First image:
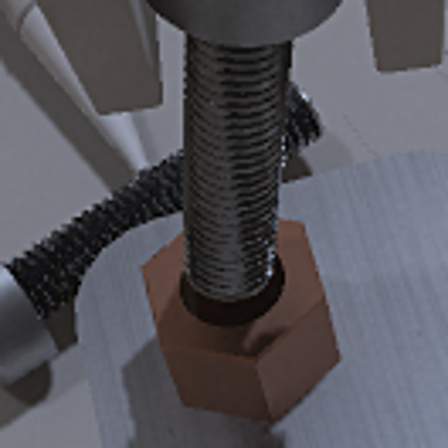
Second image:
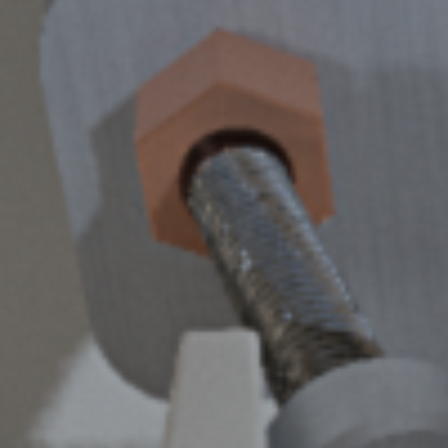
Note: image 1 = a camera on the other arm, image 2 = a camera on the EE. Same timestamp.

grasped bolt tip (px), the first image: (228, 265)
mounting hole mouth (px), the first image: (232, 281)
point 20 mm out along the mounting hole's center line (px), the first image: (200, 177)
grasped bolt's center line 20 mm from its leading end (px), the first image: (233, 155)
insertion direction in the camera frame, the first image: [0.03, 0.52, 0.85]
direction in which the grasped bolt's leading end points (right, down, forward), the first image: [-0.16, 0.54, 0.83]
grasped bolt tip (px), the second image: (238, 192)
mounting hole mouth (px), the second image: (236, 180)
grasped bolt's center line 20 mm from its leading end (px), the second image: (285, 289)
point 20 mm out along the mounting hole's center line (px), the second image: (242, 276)
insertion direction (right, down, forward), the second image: [-0.01, -0.52, 0.86]
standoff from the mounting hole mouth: 3.0 mm
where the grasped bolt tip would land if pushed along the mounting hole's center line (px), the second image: (237, 178)
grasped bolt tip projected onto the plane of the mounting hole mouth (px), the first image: (233, 279)
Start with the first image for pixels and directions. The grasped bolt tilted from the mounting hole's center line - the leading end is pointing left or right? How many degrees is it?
10.5° left
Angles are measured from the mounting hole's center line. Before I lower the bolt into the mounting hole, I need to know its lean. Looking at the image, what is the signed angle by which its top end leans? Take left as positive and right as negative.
-10.5°
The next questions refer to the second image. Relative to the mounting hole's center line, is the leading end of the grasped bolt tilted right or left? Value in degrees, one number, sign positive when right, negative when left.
-10.6
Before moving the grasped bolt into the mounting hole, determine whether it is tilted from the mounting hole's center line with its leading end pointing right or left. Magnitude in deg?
10.6° left
